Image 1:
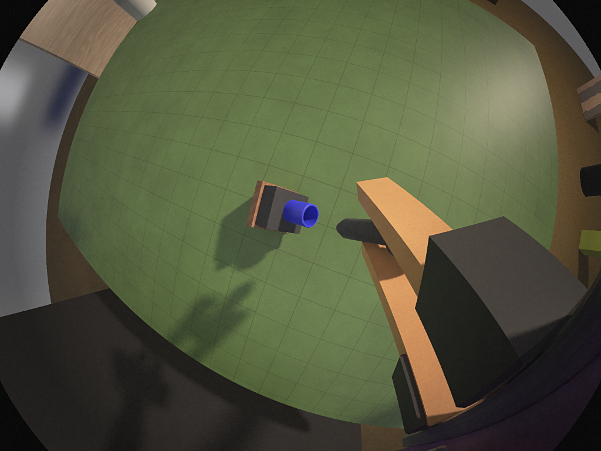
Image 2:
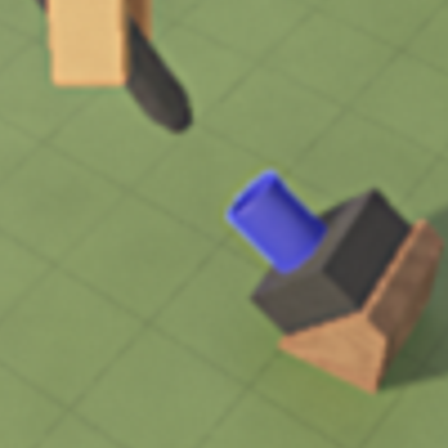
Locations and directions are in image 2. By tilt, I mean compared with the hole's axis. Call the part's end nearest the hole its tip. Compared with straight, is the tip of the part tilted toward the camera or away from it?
The tip is tilted 21.3° away from the camera.

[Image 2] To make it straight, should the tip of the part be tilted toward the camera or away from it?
The tip should be tilted 21.3° toward the camera.

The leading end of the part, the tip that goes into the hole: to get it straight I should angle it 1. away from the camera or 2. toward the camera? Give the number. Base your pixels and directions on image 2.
2

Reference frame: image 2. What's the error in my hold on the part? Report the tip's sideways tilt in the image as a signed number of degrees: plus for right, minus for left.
-7.7°

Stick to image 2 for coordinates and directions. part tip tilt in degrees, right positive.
-7.7

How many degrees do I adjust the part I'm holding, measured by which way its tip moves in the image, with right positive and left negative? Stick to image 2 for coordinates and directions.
7.7°

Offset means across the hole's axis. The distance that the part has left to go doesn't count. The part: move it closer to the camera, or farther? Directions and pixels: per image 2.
Closer
